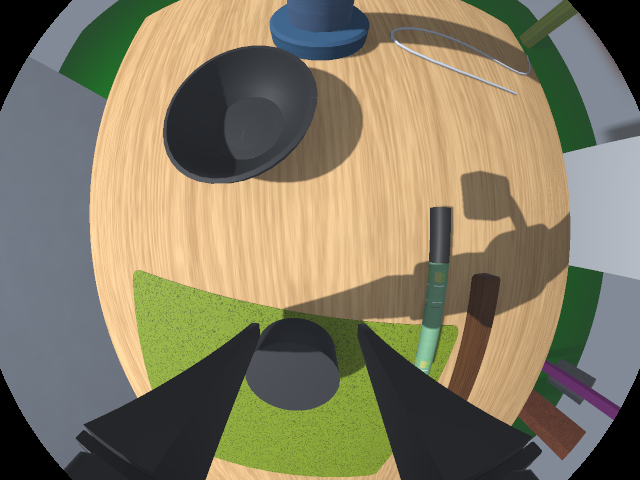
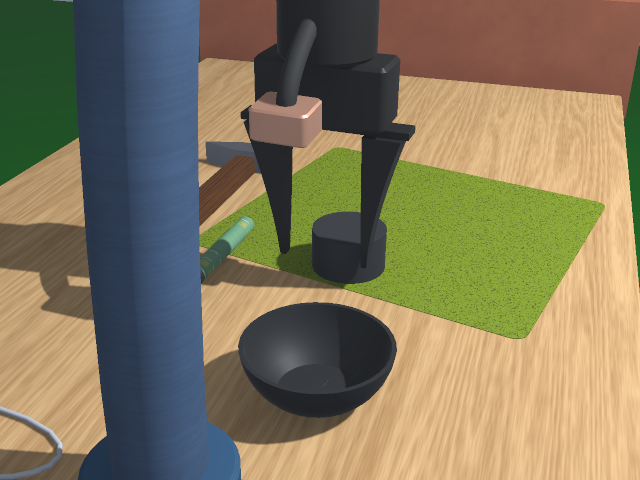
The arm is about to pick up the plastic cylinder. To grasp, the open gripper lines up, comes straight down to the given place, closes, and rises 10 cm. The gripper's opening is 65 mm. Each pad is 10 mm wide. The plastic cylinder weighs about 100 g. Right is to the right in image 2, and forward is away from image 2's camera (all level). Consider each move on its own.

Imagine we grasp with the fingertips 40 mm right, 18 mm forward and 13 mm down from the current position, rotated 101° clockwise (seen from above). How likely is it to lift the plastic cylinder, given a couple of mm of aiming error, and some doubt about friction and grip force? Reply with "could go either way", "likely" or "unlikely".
could go either way

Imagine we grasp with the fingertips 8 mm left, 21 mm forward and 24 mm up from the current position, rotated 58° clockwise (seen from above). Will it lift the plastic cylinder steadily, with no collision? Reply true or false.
false

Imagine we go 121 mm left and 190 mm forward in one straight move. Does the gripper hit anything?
Yes

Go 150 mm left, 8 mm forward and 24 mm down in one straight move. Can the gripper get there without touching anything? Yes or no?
No

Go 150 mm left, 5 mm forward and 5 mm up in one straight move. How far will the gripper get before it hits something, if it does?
About 3 mm
